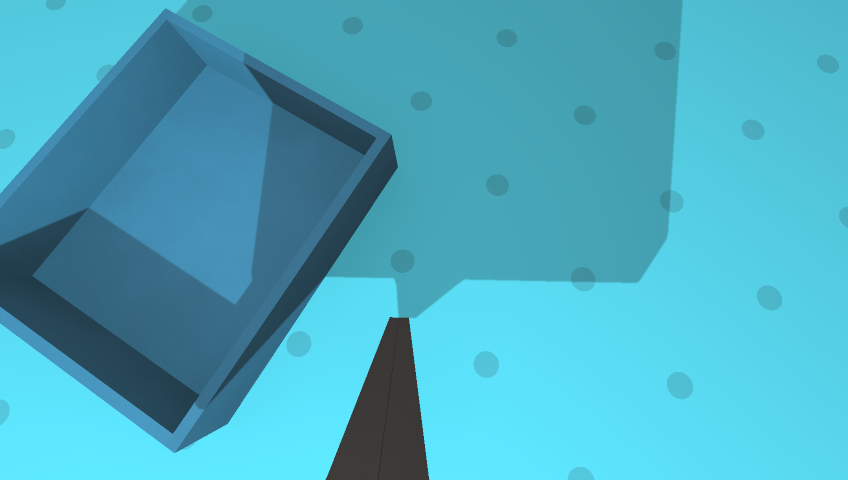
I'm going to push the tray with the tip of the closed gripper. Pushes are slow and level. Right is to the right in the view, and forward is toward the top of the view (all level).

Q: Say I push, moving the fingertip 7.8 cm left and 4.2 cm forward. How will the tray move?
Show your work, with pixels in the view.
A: The push goes from (400, 331) to (207, 223).
In the view, it goes mostly left.
The center of mass is at (204, 215). Projected to the push's height, it's at (198, 213).
The push's line passes through the center of mass.
Pushing left, through the center of mass, slides it with almost no turn.
Answer: It slides along with almost no turn.

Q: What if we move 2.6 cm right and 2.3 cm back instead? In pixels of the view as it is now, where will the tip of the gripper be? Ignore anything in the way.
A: (470, 396)

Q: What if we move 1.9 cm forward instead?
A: (401, 282)
